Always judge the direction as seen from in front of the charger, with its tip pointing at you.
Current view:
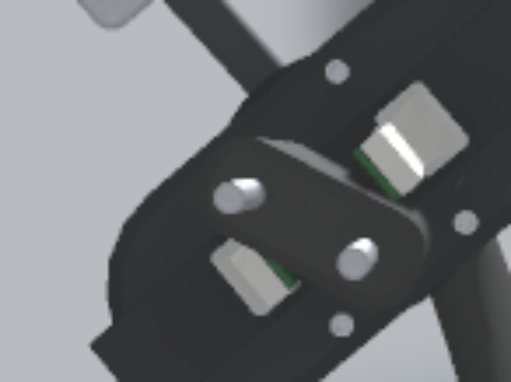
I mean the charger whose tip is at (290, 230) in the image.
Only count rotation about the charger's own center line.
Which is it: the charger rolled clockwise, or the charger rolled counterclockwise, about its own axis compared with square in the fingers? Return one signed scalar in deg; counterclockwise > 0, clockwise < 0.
23
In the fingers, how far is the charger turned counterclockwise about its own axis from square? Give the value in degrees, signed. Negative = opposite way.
23
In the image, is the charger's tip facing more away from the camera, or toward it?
toward
